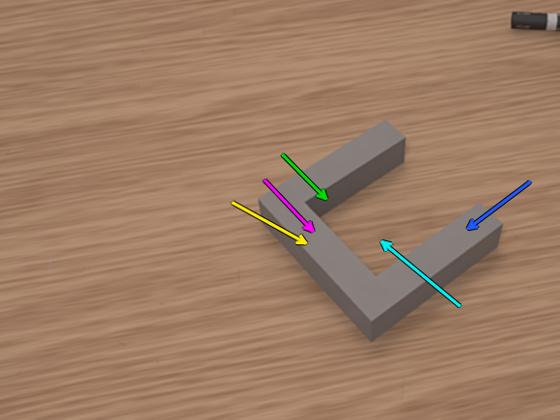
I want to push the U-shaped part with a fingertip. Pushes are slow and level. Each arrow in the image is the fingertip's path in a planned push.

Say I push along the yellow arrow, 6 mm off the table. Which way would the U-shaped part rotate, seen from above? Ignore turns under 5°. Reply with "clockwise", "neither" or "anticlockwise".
anticlockwise
